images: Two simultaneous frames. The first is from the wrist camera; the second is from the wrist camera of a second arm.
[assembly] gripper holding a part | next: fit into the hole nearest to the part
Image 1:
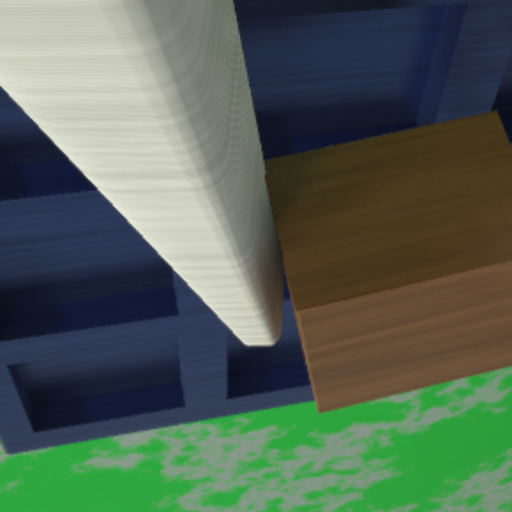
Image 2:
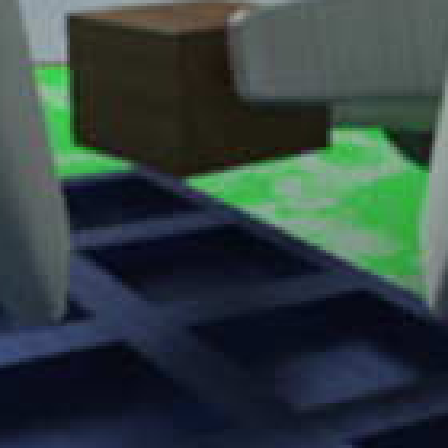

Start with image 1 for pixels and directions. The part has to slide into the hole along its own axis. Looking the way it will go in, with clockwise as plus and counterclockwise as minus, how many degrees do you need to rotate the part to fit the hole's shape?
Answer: +10°
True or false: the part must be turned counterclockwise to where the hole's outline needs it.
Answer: False
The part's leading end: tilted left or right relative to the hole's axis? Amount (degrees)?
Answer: 0°
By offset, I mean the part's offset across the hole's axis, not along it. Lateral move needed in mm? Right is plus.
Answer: -1 mm
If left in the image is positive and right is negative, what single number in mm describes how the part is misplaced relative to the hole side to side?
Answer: -1 mm
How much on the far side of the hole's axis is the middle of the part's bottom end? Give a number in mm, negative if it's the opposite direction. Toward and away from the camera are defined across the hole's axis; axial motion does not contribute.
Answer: 1
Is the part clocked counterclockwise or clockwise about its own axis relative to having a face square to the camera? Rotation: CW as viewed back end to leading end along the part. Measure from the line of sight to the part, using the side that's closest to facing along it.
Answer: clockwise
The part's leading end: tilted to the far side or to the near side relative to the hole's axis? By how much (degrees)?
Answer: 0°
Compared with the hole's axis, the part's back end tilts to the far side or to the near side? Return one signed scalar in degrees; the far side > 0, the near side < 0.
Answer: 0
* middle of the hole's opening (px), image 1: (340,94)
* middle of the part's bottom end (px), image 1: (382,202)
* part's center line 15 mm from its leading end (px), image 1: (413,301)
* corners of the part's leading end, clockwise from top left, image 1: (260,159), (496,108), (480,236), (286,280)
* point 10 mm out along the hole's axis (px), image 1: (357,150)
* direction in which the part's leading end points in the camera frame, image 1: [-0.25, -0.83, 0.49]
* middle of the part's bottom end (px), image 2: (199,148)
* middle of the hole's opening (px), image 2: (198,260)
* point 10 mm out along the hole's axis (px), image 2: (197,199)
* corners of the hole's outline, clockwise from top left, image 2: (72,249), (235,222), (332,271), (153,307)
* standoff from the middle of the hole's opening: 19 mm
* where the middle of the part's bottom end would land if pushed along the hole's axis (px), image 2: (201,262)
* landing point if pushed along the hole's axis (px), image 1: (349,94)
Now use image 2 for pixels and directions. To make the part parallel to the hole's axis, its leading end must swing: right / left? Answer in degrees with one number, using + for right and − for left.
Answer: 0
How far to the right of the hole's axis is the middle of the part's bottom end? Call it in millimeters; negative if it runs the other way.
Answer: 0
